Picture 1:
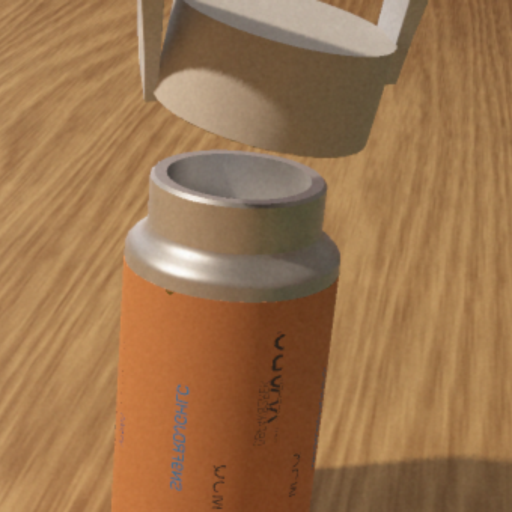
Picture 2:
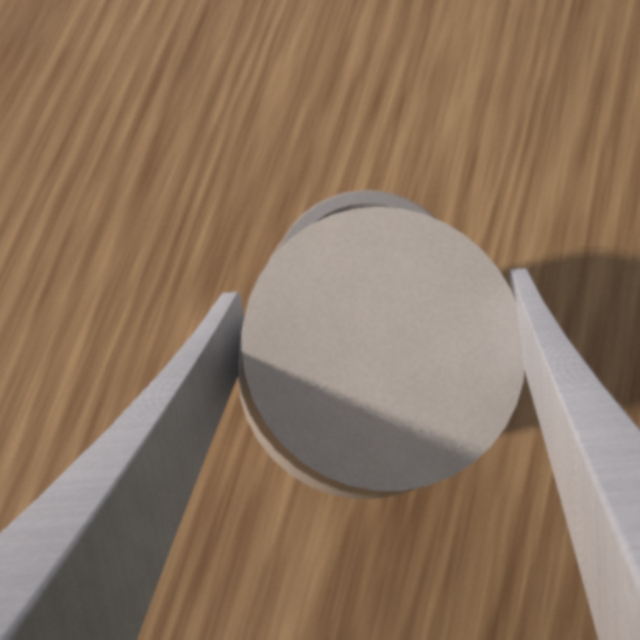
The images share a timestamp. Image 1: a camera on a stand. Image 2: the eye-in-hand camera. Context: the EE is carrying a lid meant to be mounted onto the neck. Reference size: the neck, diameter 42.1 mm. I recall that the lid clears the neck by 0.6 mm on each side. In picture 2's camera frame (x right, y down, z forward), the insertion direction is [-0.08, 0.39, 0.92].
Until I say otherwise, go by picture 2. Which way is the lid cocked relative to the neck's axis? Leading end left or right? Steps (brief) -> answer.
Leading end at [367, 366]
20 mm back along its center line: [387, 342]
If it were straight, that would be at [367, 337]
The difference has a component of 20.4 px right
At about 6.1 px/mm, that's 20.4 / 6.1 = 3.3 mm
Its tail end leans asin(3.3 / 20) = 9° that way, so its leading end points left
=> Left

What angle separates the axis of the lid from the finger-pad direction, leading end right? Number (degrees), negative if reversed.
-15

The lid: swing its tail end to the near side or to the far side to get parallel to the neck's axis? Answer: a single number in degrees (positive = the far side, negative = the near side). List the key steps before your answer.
Leading end at [367, 366]
20 mm back along its center line: [387, 342]
If it were straight, that would be at [367, 337]
The difference has a component of 5.0 px to the near side
At about 5.9 px/mm, that's 5.0 / 5.9 = 0.8 mm
Its tail end leans asin(0.8 / 20) = 2° that way, so its leading end points to the far side
=> 2

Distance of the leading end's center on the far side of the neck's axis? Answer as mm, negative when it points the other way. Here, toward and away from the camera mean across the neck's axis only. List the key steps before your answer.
Picture 2: leading end at [367, 366], neck at [368, 274]
Picture 1: leading end at [260, 115], neck at [239, 175]
Let g be the gap along the axis, d the offset away from picture 2's camera, and s the offset to the right in picture 2
s ≈ 0.0 mm
In picture 2 it looks -17.2 mm out along the axis: 0.34 g + 0.94 d = -17.2
In picture 1 it looks 13.0 mm out along the axis: 0.95 g + 0.3 d + 0.04 s = 13.0
Solving: g = 22.0 mm, d = -26.2 mm
=> -26.2
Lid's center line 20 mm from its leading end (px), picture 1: [285, 22]
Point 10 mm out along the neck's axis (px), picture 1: [242, 134]
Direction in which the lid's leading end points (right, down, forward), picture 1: [-0.23, 0.84, 0.49]
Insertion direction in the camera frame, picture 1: [-0.06, 0.88, 0.48]
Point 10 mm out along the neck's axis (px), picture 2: [368, 257]
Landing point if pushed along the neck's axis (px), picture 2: [366, 392]
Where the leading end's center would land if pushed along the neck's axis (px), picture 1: [250, 212]
